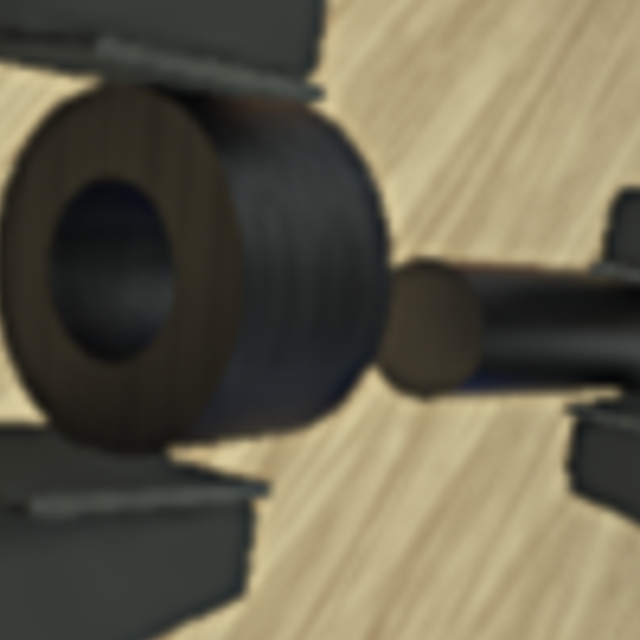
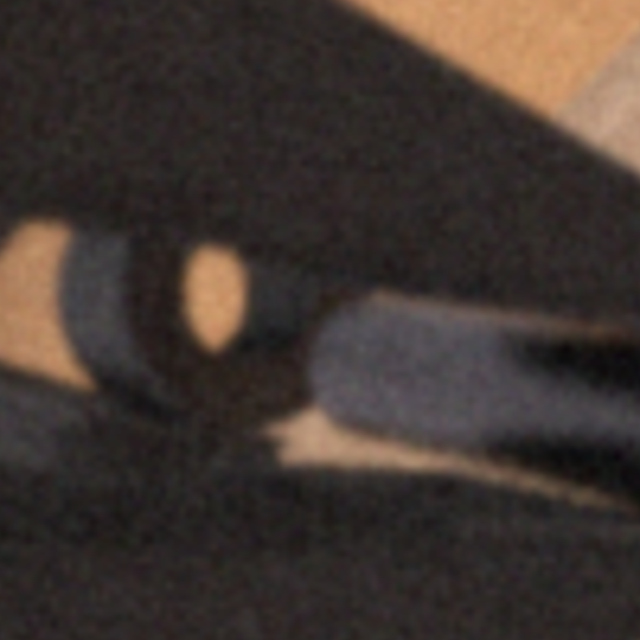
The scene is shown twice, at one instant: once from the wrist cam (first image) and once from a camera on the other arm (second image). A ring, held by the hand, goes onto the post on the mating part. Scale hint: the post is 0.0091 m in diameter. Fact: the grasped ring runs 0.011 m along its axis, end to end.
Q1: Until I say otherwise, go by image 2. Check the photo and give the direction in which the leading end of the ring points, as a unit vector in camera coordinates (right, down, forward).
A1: [0.64, 0.01, -0.77]
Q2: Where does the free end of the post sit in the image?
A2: (375, 368)
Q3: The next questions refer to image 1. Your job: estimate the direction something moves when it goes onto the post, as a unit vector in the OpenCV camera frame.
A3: [0.61, 0.07, 0.79]
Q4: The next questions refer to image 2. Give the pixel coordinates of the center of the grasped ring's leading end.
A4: (253, 292)
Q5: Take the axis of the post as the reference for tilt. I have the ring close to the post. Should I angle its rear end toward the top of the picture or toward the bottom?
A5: Top
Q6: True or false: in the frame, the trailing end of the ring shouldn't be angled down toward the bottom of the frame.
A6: True
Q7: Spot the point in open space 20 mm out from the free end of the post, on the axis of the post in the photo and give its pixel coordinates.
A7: (222, 339)
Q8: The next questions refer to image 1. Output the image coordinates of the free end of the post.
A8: (422, 328)
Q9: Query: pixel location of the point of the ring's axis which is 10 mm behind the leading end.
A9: (130, 269)
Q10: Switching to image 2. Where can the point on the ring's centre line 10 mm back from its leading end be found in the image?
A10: (191, 293)
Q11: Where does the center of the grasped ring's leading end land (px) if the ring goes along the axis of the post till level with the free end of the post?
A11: (383, 312)
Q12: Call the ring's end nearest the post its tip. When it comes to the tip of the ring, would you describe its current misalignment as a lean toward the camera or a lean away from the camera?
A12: Toward
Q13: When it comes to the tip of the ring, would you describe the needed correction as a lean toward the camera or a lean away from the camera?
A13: Away
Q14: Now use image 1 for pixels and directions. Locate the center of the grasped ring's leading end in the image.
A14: (264, 264)
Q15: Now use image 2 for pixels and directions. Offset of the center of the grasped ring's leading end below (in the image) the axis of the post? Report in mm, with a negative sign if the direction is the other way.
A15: -4
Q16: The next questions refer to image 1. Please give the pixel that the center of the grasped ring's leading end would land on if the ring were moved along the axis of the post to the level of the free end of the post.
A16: (432, 273)
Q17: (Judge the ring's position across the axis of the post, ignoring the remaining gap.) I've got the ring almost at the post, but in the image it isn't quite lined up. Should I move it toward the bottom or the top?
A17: bottom
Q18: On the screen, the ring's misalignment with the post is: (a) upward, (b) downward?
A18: (a) upward
